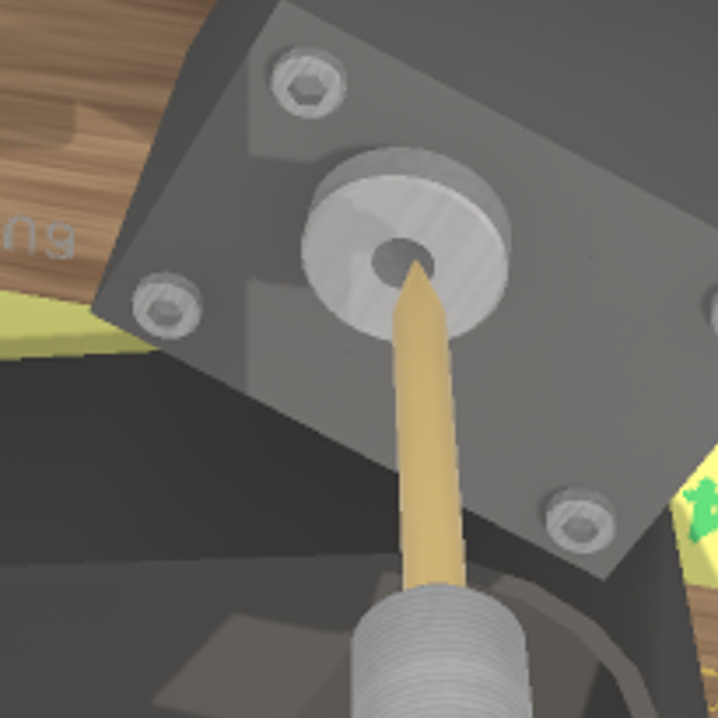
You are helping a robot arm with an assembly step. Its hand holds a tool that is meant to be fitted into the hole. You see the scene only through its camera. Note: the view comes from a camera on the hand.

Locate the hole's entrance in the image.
(403, 264)

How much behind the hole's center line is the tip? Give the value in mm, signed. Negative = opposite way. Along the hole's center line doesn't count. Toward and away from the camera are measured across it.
-3.2

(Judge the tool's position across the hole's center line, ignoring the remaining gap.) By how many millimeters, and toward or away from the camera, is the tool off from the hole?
3.2 mm toward the camera.

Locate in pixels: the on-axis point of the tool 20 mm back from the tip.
(426, 443)

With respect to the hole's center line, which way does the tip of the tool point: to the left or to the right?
left

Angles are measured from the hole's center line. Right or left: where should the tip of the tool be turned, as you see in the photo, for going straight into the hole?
right

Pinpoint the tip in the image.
(416, 264)

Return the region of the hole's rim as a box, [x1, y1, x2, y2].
[371, 238, 434, 289]

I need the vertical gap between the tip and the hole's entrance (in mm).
3.6

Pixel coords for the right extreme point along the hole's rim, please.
(434, 270)

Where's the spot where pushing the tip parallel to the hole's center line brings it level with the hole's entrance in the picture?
(421, 236)
